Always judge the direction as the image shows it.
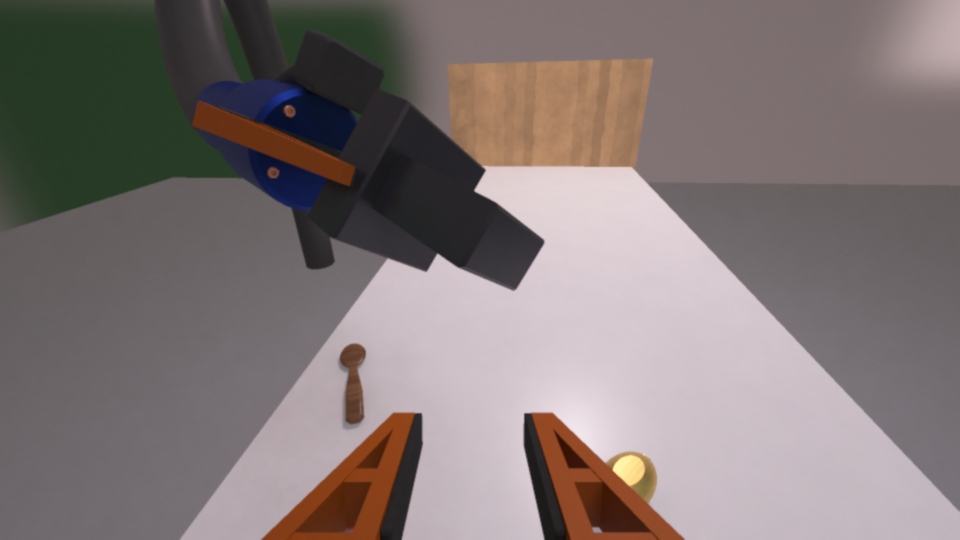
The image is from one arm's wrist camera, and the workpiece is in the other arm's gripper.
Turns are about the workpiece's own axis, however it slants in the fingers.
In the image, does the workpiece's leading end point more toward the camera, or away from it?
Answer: toward
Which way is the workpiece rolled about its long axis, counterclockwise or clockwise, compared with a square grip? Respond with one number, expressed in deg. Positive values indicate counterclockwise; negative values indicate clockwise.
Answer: -10
